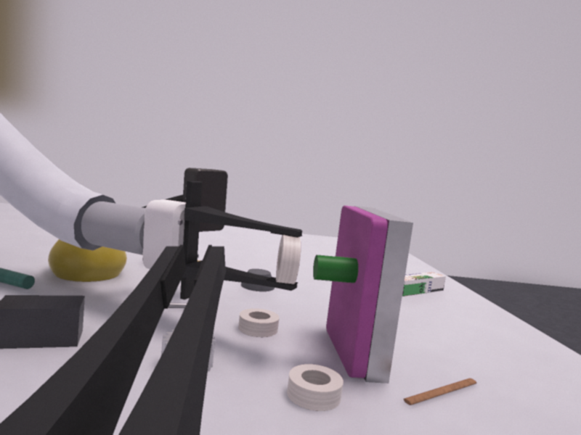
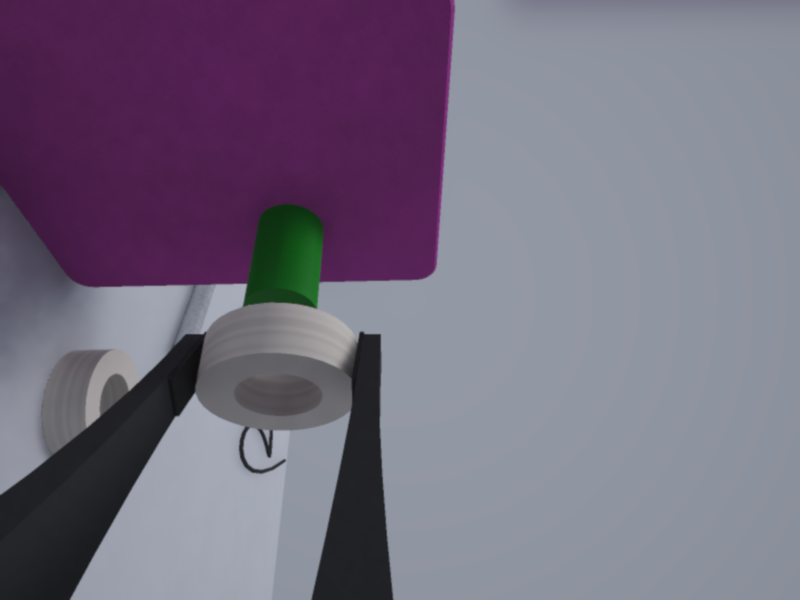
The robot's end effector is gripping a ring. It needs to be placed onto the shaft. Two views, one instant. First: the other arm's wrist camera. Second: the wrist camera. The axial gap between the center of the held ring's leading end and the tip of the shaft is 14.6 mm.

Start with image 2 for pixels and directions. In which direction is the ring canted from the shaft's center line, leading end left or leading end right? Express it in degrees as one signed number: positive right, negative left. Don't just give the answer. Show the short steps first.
Leading end at [283, 347]
10 mm back along its center line: [279, 383]
If it were straight, that would be at [278, 383]
The difference has a component of 1.2 px right
At about 4.32 px/mm, that's 1.2 / 4.32 = 0.3 mm
Its back end leans asin(0.3 / 10) = 2° that way, so its leading end points left
=> -2
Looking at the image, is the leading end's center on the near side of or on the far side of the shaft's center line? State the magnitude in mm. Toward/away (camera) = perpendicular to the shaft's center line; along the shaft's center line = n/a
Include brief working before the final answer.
Image 2: leading end at [283, 347], shaft at [280, 311]
Image 1: leading end at [296, 260], shaft at [315, 267]
Let g be the gap along the axis, d the offset away from image 2's camera, and s the offset to the right in image 2
s ≈ 1.9 mm
In image 2 it looks 8.9 mm out along the axis: 0.81 g + 0.59 d = 8.9
In image 1 it looks 15.1 mm out along the axis: 0.98 g - 0.17 d - 0.09 s = 15.1
Solving: g = 14.7 mm, d = -5.1 mm
=> near side, 5.1 mm
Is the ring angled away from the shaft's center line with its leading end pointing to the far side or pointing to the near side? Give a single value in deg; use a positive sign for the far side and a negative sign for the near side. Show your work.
If it were straight, the ring would be seen about 58° from end-on
It's seen about 57° from end-on
Its back end leans 58 - 57 = 1° to the near side, so its leading end points to the far side
=> 1
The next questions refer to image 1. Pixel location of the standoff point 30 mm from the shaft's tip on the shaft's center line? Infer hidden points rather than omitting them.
[277, 263]
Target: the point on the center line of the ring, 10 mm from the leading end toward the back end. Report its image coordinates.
[283, 258]
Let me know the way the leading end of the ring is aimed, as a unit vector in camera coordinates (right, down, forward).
[0.99, 0.13, 0.11]
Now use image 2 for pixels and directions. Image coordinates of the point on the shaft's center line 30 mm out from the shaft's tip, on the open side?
[266, 413]
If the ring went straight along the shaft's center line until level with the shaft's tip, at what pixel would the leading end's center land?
[288, 300]
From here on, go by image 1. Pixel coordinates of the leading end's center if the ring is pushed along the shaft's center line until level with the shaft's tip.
[314, 262]
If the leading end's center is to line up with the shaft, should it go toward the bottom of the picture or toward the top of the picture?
down
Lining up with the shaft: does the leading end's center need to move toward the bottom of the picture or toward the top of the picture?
down
